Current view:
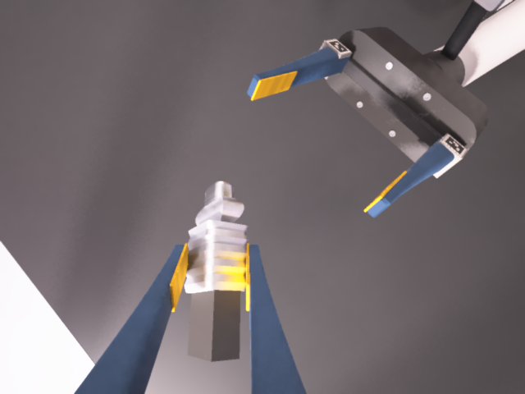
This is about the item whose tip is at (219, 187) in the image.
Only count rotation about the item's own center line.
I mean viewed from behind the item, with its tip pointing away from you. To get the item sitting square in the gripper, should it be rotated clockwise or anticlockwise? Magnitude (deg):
31.0° anticlockwise
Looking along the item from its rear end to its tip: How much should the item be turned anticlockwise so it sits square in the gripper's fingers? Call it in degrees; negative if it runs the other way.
31.0
